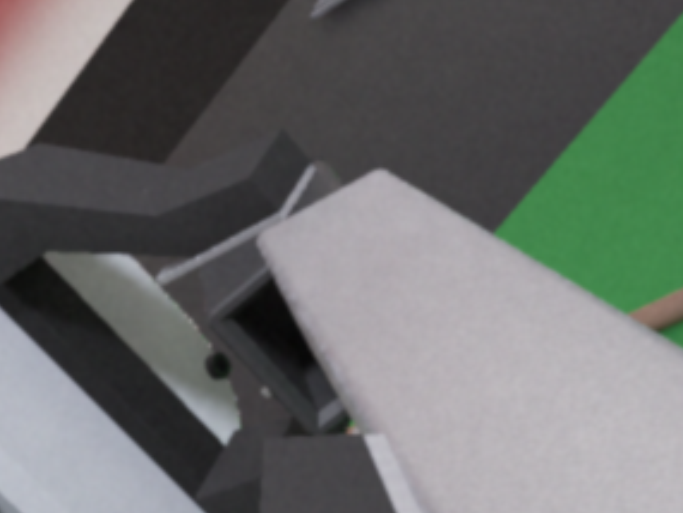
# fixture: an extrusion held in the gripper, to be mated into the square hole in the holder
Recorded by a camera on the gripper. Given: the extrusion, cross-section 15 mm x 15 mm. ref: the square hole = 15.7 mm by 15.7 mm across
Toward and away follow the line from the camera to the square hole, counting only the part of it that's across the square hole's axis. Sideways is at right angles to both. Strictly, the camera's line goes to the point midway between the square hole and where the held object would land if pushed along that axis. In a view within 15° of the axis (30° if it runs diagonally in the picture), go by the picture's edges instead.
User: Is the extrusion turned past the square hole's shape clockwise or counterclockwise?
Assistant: clockwise

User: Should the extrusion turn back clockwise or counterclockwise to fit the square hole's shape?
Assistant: counterclockwise

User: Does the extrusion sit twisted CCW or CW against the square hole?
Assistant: It sits twisted 13° CW.

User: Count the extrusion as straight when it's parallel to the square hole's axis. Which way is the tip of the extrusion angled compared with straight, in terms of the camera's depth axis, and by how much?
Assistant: Away from the camera, 4°

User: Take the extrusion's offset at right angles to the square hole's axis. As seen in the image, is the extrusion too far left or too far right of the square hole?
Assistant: Too far right

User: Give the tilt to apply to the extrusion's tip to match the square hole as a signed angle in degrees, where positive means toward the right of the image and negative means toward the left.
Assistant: +3°

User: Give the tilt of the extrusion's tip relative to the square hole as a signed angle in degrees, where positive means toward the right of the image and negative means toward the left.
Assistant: -3°

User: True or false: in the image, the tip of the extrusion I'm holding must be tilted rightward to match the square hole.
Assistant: True

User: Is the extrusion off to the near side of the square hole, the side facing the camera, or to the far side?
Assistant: near

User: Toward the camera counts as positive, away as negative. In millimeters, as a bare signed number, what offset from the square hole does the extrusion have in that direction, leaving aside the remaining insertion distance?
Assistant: 6.6
